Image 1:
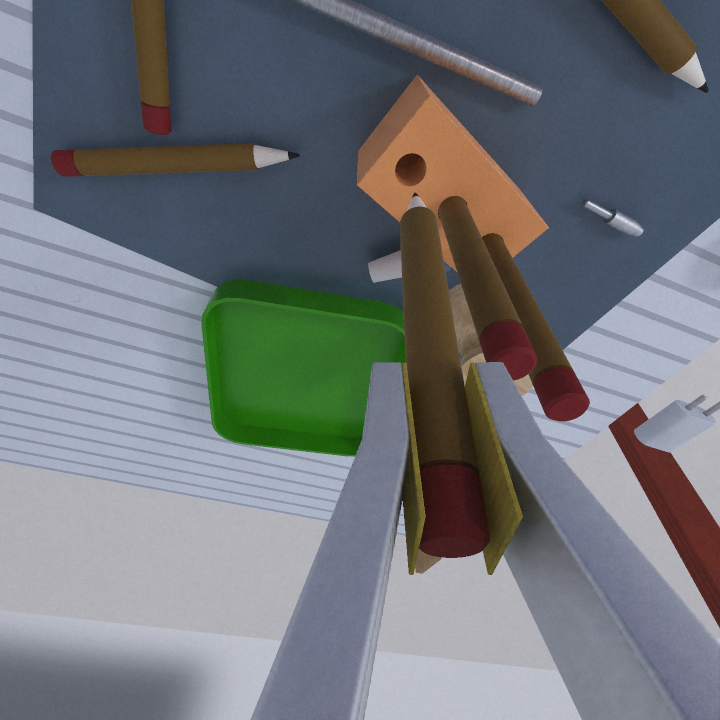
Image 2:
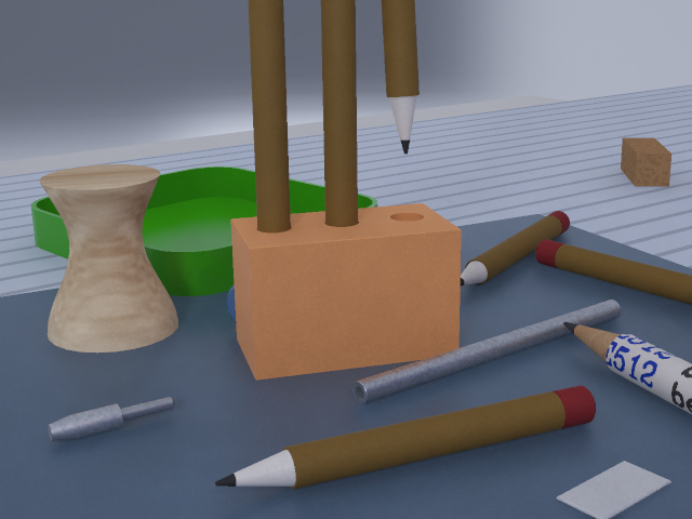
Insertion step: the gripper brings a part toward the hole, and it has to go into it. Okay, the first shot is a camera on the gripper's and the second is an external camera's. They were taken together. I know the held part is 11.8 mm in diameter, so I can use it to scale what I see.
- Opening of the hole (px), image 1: [410, 170]
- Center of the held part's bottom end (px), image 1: [415, 194]
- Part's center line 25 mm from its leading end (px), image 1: [418, 230]
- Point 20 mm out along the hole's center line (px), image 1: [415, 188]
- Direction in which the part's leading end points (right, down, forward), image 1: [0.04, -0.74, 0.67]
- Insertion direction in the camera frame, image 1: [0.01, -0.68, 0.73]
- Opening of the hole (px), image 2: [407, 216]
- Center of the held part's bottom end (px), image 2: [406, 154]
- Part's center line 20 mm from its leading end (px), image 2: [403, 98]
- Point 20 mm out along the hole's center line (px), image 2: [407, 163]
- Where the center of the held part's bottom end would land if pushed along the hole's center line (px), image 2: [405, 216]
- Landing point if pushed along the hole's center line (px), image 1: [409, 172]
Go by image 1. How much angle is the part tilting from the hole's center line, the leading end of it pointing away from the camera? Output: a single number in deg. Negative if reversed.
-4.0
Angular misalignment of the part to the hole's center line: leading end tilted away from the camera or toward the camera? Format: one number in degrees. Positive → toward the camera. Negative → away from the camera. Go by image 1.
4.0
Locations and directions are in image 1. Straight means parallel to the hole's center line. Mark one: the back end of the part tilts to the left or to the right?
left
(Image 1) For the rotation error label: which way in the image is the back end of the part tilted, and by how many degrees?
Left, 3.3°
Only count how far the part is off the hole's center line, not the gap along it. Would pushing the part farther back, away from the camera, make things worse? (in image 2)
Yes
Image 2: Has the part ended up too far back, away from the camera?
Yes
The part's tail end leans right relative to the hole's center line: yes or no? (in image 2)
No
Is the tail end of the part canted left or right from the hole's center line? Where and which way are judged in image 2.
Left
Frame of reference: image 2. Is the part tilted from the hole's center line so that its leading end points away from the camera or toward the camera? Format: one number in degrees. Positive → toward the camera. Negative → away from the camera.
4.1
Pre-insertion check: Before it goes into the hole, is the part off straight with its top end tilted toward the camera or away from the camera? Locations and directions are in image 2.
Its top end is tilted 4.1° away from the camera.
